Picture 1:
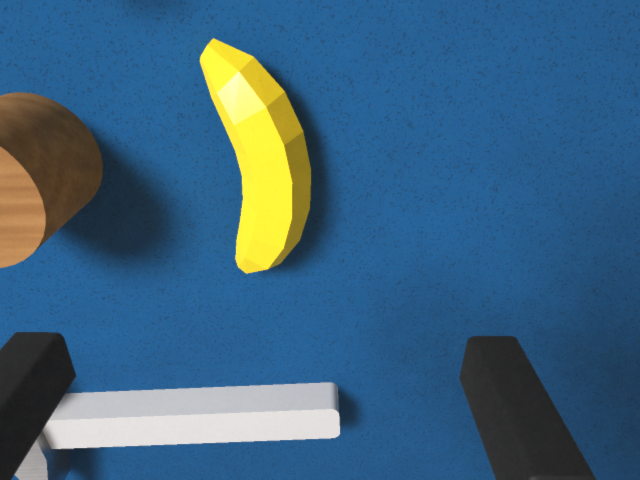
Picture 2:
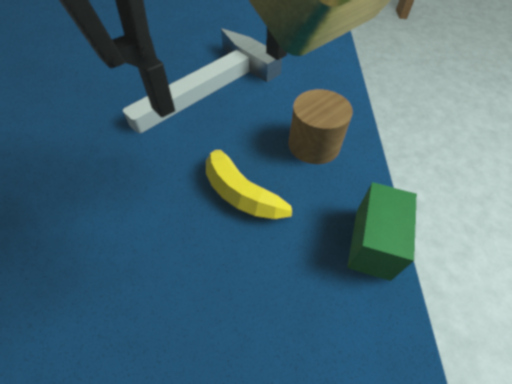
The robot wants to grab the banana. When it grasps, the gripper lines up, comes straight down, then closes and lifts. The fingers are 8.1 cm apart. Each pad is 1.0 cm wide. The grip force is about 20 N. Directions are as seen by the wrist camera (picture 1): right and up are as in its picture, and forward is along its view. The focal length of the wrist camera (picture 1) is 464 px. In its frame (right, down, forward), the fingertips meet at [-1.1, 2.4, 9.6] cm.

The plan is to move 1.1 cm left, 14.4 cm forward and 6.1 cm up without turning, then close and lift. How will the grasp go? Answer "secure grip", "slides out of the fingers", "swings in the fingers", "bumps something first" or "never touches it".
secure grip

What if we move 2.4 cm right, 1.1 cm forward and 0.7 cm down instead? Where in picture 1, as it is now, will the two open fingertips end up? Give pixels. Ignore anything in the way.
[202, 375] and [552, 378]

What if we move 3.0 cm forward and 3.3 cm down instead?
[130, 448] and [428, 450]

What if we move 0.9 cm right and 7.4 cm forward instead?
[204, 305] and [425, 306]
